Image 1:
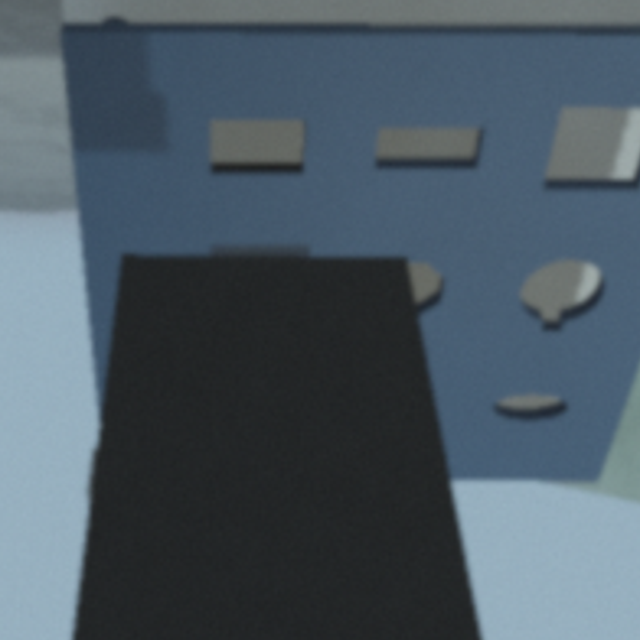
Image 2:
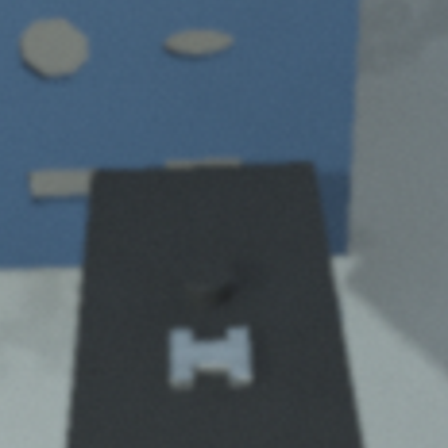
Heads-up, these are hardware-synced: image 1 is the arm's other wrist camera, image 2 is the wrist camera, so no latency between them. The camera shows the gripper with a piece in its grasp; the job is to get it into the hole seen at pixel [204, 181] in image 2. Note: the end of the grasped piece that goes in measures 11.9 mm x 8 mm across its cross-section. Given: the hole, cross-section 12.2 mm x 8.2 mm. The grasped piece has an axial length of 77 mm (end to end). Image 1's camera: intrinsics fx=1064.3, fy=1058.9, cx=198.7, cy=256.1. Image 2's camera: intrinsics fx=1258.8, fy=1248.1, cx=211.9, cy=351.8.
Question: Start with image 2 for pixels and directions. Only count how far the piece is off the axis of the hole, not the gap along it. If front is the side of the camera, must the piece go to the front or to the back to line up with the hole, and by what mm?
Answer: To the back, 7.9 mm.
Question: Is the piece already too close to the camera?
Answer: Yes
